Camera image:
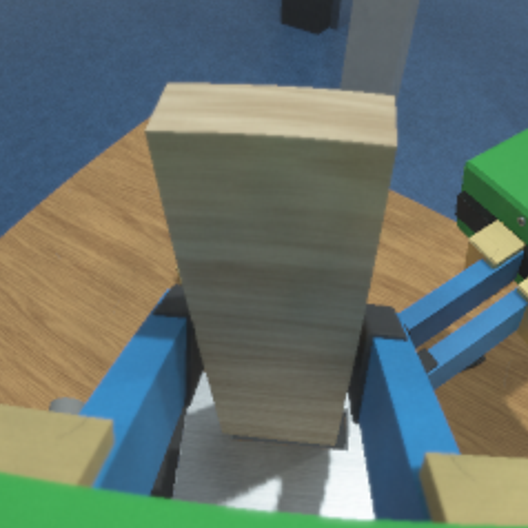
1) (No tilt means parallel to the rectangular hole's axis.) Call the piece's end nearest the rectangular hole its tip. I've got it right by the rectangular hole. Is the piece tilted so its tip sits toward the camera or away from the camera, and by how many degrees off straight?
Tip away from the camera, 2.3°

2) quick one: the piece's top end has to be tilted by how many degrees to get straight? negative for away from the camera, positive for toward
-2.3°

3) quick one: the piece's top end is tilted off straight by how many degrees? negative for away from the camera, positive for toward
+2.3°

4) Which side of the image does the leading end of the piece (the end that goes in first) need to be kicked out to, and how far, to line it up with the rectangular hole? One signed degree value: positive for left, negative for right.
3.5°

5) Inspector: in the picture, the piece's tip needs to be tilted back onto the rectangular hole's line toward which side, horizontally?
Left

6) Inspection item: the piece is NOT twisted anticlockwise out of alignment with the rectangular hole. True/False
True

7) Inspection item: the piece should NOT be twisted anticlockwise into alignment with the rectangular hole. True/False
False

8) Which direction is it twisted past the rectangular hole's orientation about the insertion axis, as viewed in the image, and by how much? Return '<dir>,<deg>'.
clockwise,2.4

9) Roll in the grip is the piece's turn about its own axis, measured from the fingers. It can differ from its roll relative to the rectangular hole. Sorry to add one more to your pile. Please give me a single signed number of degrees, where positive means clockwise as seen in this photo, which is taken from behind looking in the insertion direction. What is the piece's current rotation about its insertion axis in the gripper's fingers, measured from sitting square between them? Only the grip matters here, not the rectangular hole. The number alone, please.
2.0

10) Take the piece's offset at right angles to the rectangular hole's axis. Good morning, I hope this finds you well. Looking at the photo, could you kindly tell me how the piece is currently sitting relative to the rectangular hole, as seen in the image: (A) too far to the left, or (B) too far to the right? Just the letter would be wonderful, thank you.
A

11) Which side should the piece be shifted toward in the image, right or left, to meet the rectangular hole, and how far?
Right, 3.6 mm

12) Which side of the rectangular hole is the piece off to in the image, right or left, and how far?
Left, 3.6 mm
